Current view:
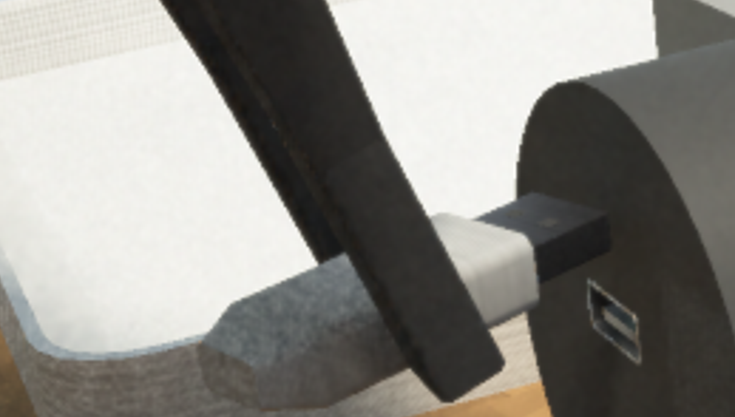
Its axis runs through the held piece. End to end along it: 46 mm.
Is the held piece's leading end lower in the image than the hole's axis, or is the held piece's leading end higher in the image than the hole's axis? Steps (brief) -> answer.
Tip at (572, 220), hole at (613, 321)
Gap along the axis ≈ 3.6 mm
Pushed straight in, it lands at (603, 212)
Its miss has a component of 108.0 px up in the image
Scale that way ≈ 9.14 px/mm
Offset = 108.0 / 9.14 = 11.8 mm
=> Higher
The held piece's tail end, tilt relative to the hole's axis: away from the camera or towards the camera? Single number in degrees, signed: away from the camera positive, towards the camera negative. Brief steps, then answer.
If it were straight, the held piece would be seen about 71° from end-on
It's seen about 52° from end-on
Its tail end leans 71 - 52 = 19° towards the camera, so its tip points away from the camera
=> -19
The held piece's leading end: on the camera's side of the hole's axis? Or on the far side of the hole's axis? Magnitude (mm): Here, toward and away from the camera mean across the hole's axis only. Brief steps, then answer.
Tip at (572, 220), hole at (613, 321)
Gap along the axis ≈ 3.6 mm
Pushed straight in, it lands at (603, 212)
Its miss has a component of 18.1 px towards the camera
Scale that way ≈ 3.15 px/mm
Offset = 18.1 / 3.15 = 5.7 mm
=> Camera's side, 5.7 mm
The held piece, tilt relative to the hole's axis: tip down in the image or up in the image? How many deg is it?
Up, 8°
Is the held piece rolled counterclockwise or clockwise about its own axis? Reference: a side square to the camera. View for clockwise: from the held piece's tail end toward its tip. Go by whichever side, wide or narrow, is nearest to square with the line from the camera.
Clockwise
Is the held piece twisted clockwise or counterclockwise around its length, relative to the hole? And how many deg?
0°
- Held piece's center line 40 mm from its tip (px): (277, 354)
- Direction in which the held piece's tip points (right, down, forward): [0.77, -0.38, 0.52]
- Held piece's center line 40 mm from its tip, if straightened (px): (217, 313)
